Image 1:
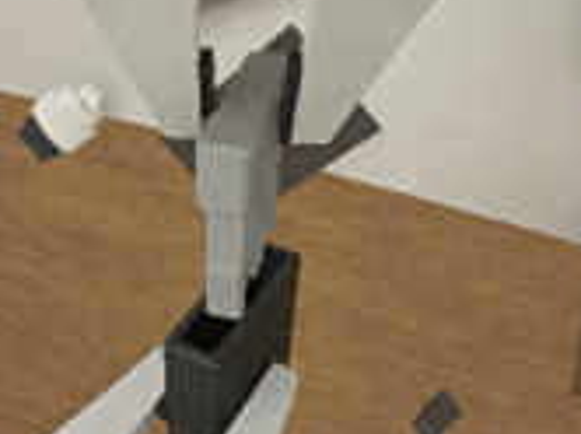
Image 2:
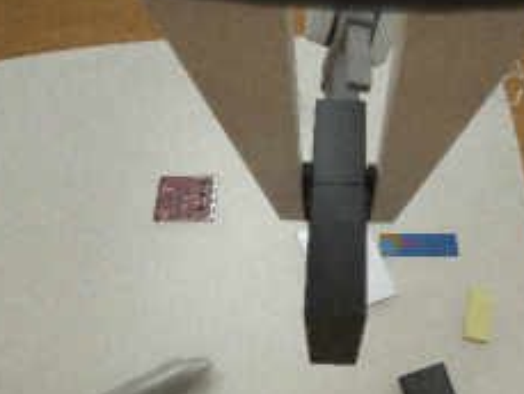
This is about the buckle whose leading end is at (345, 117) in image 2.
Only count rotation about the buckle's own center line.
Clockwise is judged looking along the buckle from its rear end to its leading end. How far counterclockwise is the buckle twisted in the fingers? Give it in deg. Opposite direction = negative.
-13

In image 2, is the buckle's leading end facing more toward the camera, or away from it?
Toward
